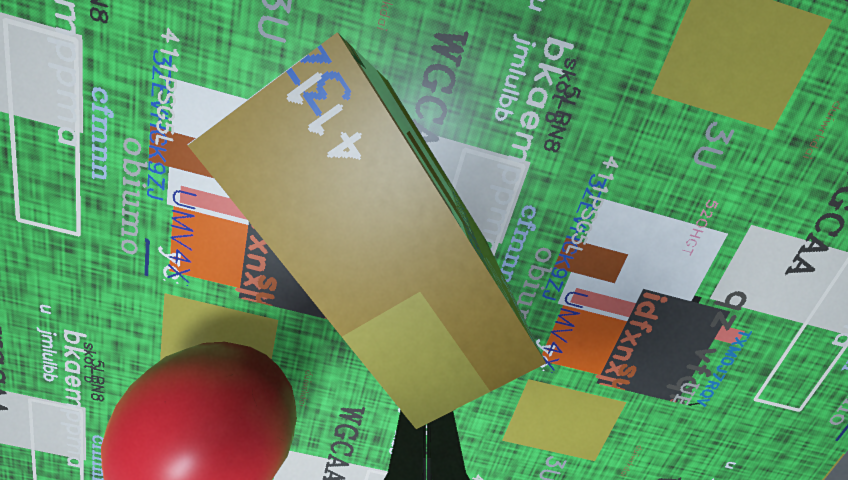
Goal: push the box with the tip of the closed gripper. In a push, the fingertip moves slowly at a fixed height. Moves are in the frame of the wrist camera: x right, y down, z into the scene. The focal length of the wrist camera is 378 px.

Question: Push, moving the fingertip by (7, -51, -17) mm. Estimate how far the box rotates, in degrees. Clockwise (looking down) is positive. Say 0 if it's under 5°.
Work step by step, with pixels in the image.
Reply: The push goes from (426, 427) to (453, 270).
In the image, it goes mostly up.
The center of mass is at (398, 211). Projected to the push's height, it's at (394, 224).
The push's line passes right of the center of mass.
Pushing up, right of the center of mass, turns it counterclockwise.
Answer: -17

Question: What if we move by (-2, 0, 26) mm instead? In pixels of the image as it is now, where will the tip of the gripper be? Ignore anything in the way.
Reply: (419, 394)

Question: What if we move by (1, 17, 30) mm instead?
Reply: (428, 431)

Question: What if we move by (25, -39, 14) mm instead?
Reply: (498, 297)

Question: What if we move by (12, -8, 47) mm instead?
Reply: (453, 357)

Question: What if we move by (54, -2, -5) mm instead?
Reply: (605, 429)

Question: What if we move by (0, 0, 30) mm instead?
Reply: (426, 389)
